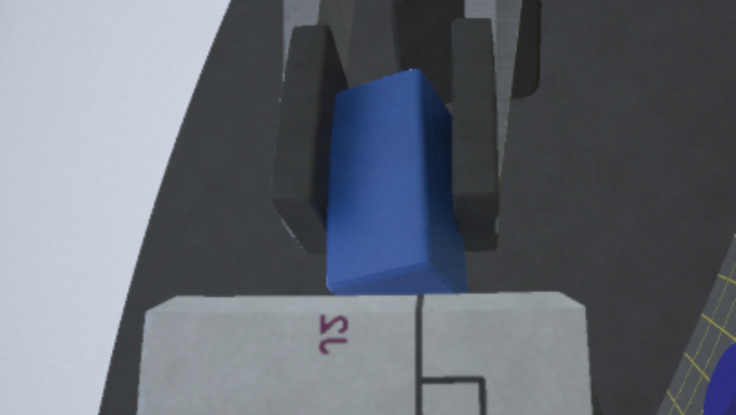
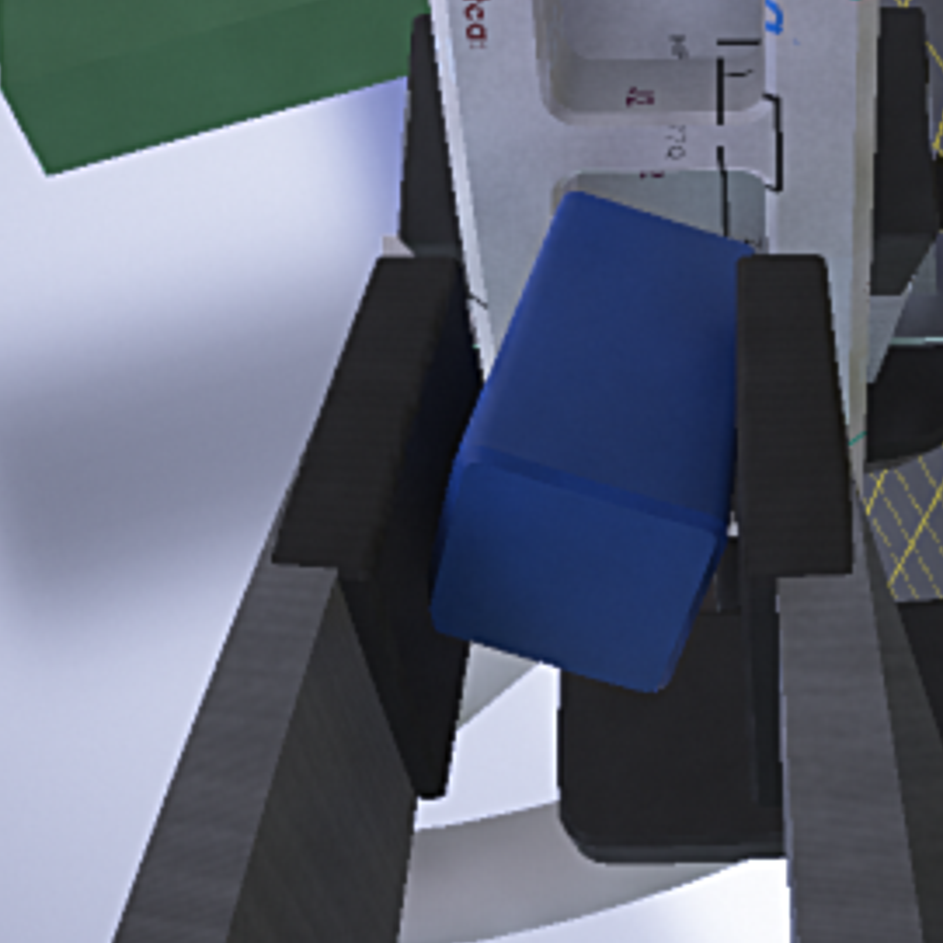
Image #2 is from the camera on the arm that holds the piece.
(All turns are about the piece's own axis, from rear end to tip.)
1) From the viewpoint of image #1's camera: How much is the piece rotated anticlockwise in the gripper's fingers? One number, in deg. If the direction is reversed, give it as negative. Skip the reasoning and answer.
18.5

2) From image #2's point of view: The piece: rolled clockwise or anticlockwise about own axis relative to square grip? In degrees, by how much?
Clockwise, 18.5 deg

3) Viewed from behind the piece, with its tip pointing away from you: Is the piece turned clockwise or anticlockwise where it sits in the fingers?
Clockwise

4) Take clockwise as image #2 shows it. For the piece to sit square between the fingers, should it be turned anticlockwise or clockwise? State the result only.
Anticlockwise
